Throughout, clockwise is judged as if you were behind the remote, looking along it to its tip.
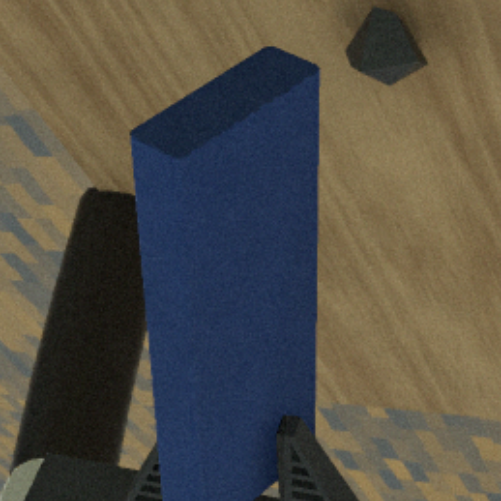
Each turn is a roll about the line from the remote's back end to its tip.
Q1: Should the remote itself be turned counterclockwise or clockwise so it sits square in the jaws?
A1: clockwise
